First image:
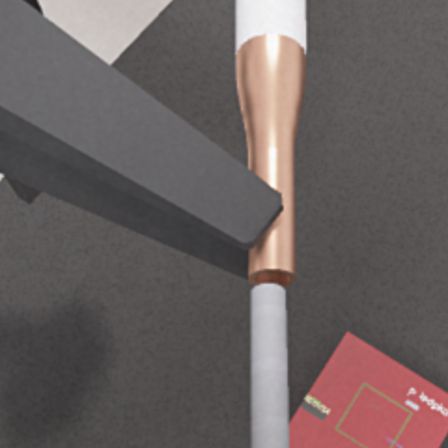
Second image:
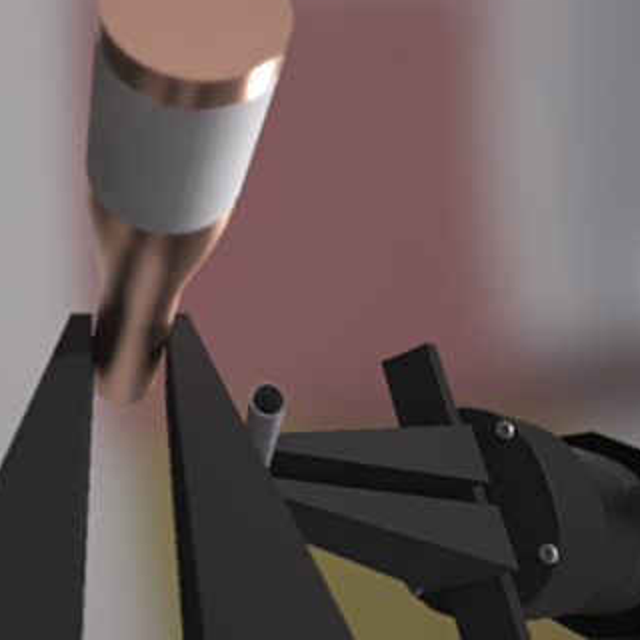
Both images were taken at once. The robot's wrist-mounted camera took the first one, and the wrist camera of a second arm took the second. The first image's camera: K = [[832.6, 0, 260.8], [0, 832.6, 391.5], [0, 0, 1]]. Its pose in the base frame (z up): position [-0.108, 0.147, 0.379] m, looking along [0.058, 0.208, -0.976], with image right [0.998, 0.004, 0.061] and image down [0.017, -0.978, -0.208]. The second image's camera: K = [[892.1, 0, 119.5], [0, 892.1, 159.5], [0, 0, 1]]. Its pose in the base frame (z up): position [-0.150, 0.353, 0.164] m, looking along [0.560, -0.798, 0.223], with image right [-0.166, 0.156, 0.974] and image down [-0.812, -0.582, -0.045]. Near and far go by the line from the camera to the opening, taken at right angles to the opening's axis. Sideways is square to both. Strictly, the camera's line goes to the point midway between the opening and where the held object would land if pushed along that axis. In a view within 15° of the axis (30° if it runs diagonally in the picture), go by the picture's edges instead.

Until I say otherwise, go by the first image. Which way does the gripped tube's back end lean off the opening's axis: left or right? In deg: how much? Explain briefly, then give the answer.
Tip at [268, 292]
20 mm back along its center line: [269, 386]
If it were straight, that would be at [268, 392]
The difference has a component of 1.0 px right
At about 5.42 px/mm, that's 1.0 / 5.42 = 0.2 mm
Its back end leans asin(0.2 / 20) = 1° that way, so its tip points left
So: right, 1 degree
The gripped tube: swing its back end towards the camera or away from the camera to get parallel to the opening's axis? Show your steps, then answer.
If it were straight, the gripped tube would be seen about 66° from end-on
It's seen about 59° from end-on
Its back end leans 66 - 59 = 7° towards the camera, so its tip points away from the camera
So: away
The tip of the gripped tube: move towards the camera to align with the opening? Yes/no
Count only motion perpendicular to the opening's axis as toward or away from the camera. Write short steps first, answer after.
The first image: tip at [268, 292], opening at [272, 279]
The second image: tip at [267, 399], opening at [122, 371]
Let g be the gap along the axis, d the offset away from the first image's camera, and s the offset to the right in the first image
s ≈ -0.9 mm
In the first image it looks 2.6 mm out along the axis: 0.91 g + 0.41 d = 2.6
In the second image it looks 27.5 mm across the axis (right is positive): -0.96 d - 0.28 s = 27.5
Solving: g = 15.6 mm, d = -28.4 mm
So: no
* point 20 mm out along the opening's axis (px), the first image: [272, 361]
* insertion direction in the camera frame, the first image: [0.00, -0.96, 0.29]
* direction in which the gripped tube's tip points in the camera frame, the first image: [-0.01, -0.91, 0.42]
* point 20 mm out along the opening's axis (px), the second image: [114, 412]
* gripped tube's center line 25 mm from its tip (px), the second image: [258, 439]
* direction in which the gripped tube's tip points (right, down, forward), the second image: [-0.06, -0.56, -0.83]
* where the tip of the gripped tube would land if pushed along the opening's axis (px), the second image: [287, 366]
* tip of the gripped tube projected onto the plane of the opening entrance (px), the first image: [267, 219]
